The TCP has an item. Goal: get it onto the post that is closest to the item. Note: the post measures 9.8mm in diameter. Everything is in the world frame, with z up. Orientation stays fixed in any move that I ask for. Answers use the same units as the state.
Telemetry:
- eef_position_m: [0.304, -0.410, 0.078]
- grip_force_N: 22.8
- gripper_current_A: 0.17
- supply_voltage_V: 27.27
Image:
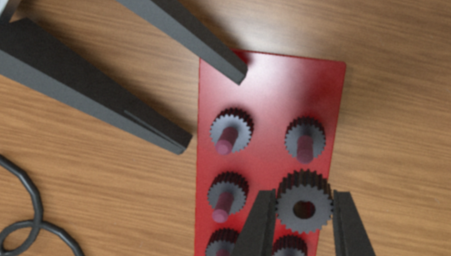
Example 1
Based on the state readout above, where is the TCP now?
[0.304, -0.410, 0.078]
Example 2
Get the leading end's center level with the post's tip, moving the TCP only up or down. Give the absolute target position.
[0.304, -0.410, 0.044]
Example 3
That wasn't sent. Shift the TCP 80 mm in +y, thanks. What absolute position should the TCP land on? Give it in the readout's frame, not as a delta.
[0.304, -0.330, 0.078]
